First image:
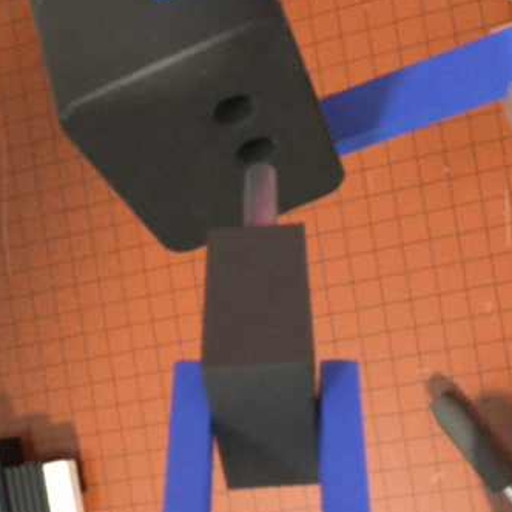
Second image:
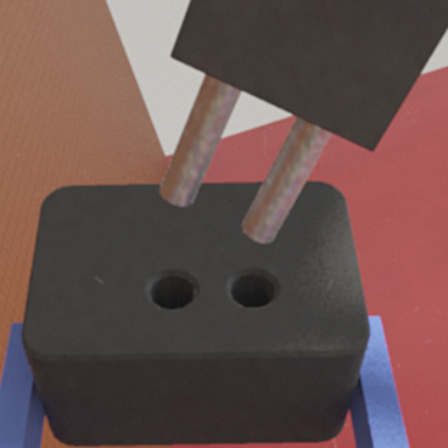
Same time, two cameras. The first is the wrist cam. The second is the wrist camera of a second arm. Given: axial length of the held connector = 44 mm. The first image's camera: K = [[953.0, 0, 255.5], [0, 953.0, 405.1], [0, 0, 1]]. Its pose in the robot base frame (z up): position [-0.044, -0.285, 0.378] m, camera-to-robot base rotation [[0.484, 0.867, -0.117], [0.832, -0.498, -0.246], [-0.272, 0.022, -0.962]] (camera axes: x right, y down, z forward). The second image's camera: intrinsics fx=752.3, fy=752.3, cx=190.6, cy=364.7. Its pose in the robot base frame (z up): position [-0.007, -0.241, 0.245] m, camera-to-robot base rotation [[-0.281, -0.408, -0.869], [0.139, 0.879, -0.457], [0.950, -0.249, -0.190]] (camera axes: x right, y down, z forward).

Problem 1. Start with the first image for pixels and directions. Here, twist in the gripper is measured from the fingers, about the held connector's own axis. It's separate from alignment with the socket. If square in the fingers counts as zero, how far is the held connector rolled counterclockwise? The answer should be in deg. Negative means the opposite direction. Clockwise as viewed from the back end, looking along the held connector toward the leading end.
5

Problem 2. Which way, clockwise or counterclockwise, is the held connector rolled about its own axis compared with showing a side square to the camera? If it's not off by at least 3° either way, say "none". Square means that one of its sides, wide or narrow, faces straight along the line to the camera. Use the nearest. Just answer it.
counterclockwise

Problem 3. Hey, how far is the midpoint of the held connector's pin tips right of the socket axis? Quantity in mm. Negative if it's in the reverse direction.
-0.8

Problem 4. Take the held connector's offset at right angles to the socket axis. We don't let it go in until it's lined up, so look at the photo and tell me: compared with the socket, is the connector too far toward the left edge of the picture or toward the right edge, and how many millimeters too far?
Toward the left edge, 0.8 mm

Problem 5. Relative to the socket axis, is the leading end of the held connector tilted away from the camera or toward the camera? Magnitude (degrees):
away, 21°

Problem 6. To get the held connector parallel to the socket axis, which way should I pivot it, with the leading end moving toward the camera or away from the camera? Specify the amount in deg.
toward, 21°

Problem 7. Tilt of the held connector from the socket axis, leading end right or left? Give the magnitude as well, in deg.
right, 11°

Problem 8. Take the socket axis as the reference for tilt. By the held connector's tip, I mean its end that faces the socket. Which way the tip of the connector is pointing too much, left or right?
It points too much to the right.

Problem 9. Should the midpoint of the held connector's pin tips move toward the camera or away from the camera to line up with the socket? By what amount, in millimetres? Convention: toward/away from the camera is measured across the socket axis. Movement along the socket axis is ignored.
away, 0.4 mm

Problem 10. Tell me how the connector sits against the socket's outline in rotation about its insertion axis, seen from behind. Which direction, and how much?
Clockwise, 14 degrees

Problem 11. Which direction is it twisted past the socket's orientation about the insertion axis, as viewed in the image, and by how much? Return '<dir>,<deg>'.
clockwise,14
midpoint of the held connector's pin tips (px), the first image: [264, 207]
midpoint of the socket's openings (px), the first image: [245, 134]
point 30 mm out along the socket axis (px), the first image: [298, 293]
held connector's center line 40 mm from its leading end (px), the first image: [265, 406]
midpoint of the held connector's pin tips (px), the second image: [217, 213]
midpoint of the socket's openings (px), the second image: [212, 288]
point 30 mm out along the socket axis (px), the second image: [214, 117]
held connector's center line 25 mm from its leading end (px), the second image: [301, 36]
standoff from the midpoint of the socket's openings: 14.3 mm
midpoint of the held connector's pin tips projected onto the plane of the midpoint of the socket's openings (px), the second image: [215, 284]
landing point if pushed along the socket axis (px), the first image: [240, 134]

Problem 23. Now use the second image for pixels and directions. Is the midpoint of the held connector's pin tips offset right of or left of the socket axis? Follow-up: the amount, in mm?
right, 0.5 mm

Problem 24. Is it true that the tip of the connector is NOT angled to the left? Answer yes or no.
no
